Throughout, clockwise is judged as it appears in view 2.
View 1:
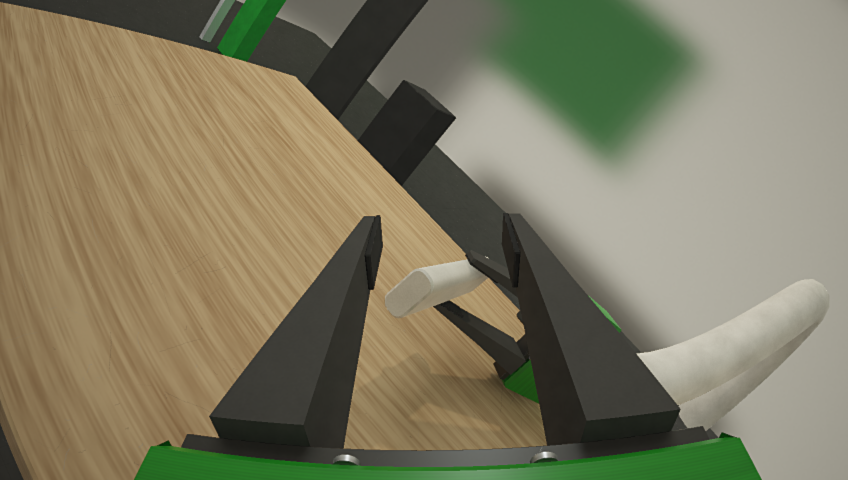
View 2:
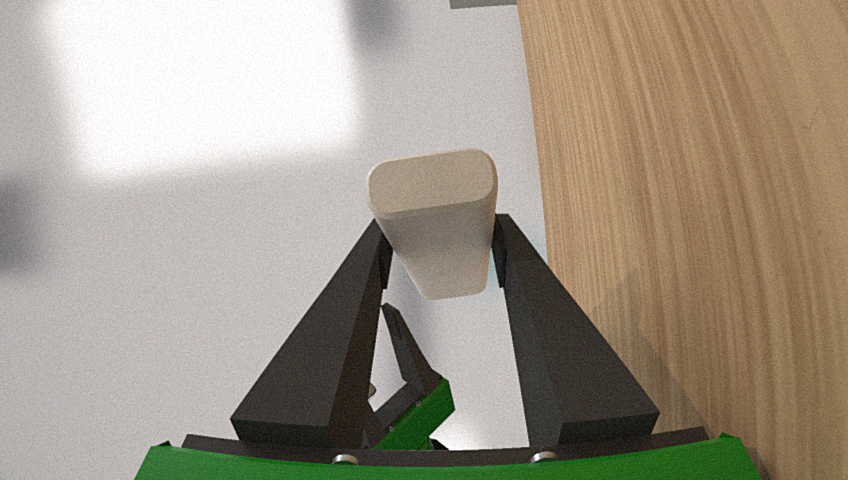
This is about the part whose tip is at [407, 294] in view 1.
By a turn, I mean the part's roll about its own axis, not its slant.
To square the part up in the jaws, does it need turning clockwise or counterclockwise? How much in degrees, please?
6 degrees clockwise

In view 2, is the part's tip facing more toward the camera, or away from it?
Away

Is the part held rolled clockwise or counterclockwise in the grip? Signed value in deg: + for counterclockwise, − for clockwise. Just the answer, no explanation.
6
